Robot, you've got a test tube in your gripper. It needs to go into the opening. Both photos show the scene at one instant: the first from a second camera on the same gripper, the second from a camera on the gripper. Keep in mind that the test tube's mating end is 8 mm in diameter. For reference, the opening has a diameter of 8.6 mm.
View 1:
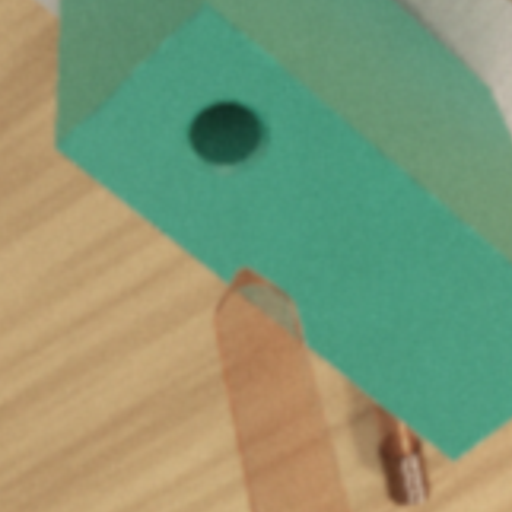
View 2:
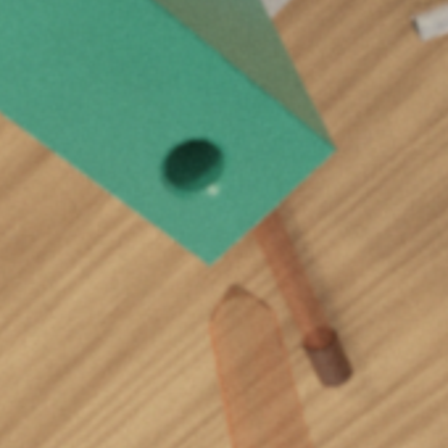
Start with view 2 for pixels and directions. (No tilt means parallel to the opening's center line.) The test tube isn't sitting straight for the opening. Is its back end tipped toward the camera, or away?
Toward
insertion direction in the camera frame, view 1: [0.05, -0.51, 0.86]
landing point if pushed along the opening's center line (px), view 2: (196, 169)
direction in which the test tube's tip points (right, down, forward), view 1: [0.00, -0.52, 0.86]
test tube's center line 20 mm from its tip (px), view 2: (259, 393)
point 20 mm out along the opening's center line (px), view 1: (239, 228)
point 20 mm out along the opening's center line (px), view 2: (220, 247)
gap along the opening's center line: 29.2 mm
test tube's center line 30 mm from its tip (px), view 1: (291, 475)
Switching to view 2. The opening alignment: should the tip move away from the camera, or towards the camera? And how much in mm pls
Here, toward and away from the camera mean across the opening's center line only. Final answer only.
towards, 0.2 mm
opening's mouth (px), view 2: (195, 169)
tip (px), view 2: (234, 289)
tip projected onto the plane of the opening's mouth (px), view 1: (224, 136)
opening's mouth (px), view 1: (225, 137)
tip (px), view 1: (244, 275)
